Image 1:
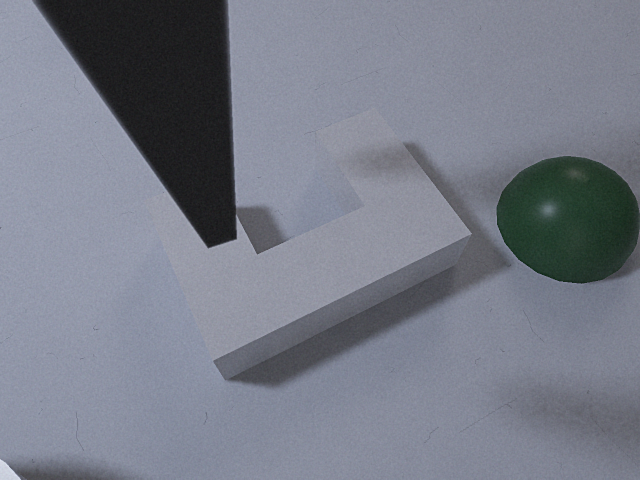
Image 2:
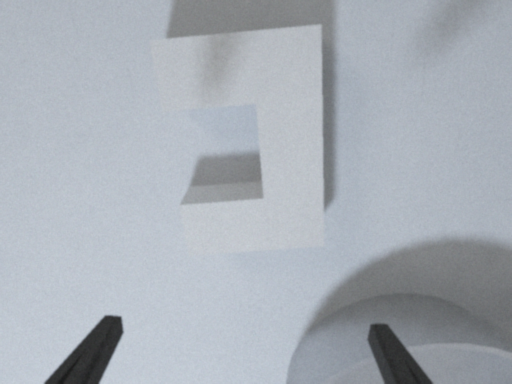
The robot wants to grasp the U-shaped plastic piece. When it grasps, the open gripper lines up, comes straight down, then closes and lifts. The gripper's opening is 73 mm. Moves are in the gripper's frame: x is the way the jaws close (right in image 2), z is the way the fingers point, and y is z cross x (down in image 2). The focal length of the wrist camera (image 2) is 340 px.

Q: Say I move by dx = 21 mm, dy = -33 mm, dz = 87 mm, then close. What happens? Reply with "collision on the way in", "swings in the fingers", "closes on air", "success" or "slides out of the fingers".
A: success
